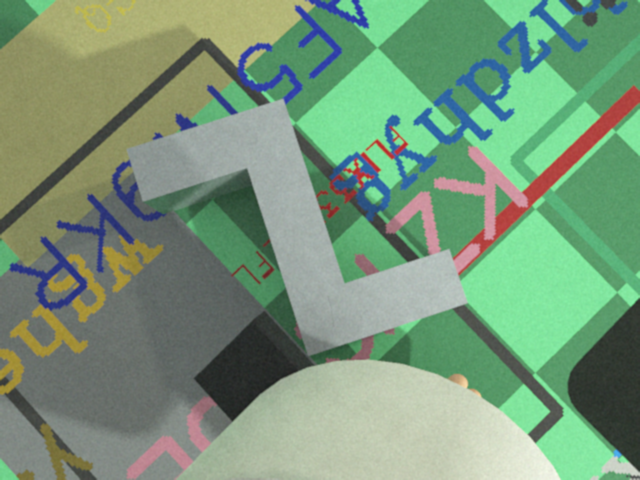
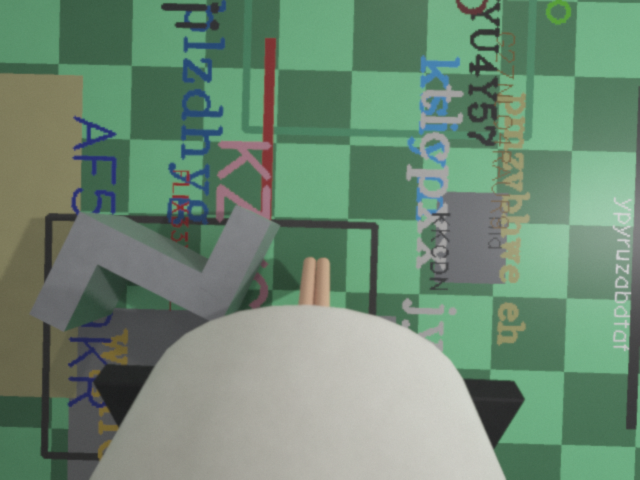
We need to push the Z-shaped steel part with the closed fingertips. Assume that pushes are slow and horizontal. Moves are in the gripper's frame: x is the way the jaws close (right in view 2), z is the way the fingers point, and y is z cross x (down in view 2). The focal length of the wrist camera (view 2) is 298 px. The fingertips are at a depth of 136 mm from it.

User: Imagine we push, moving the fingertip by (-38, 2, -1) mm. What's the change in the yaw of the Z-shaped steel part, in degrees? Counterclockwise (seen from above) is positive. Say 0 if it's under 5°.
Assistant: 0

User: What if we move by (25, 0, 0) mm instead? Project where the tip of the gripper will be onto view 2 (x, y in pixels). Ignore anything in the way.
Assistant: (371, 276)

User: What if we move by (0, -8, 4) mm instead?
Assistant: (316, 254)

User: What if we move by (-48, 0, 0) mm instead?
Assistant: (211, 269)
